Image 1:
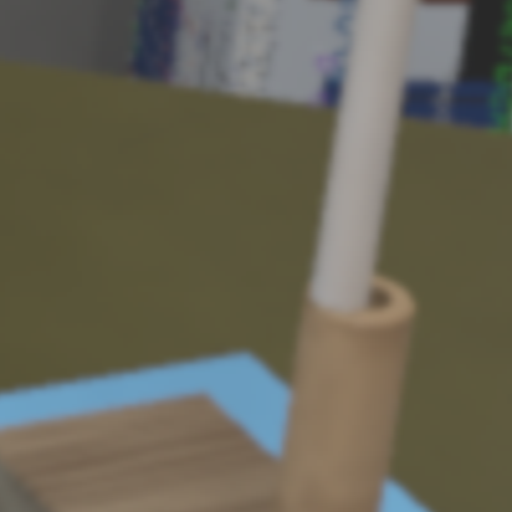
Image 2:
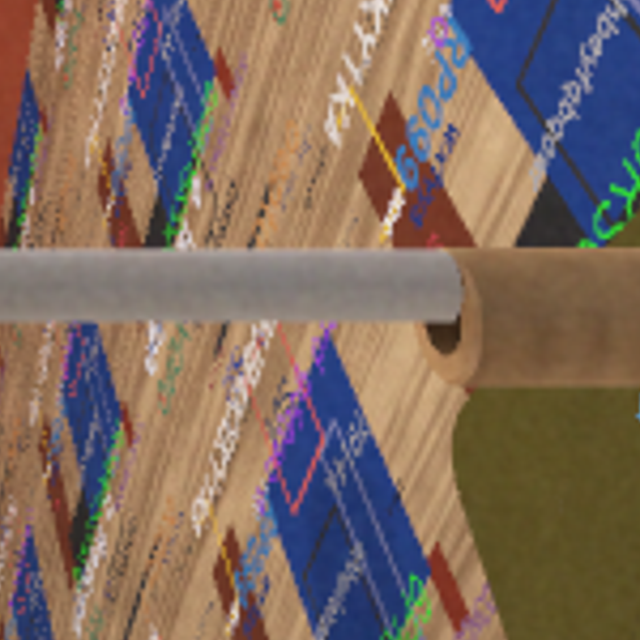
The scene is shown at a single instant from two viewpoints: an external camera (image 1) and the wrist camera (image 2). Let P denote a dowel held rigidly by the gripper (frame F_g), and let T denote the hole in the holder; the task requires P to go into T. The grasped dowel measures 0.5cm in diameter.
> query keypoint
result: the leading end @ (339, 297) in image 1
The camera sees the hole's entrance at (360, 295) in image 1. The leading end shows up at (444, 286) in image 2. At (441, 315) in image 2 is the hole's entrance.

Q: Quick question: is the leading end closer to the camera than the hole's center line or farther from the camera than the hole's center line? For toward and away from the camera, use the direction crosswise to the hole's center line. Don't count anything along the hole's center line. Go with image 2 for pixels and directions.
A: closer
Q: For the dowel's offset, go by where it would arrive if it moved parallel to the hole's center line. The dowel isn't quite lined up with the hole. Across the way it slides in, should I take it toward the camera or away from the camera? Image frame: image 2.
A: away
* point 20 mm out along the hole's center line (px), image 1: (395, 83)
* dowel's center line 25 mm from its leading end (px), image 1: (382, 30)
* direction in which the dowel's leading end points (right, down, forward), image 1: [-0.14, 0.96, 0.26]
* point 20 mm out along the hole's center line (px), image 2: (157, 315)
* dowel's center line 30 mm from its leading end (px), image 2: (15, 286)
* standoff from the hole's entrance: 0.1 mm
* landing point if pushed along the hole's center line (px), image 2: (446, 286)
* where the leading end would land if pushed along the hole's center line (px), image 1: (339, 299)
